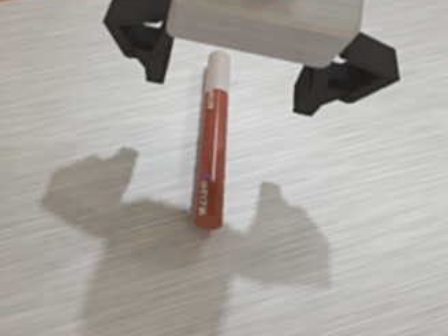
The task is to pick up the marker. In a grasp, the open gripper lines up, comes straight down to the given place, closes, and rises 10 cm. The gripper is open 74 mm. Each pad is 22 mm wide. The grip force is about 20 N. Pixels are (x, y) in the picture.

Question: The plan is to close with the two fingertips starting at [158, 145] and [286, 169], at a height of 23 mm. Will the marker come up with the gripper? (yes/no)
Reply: no
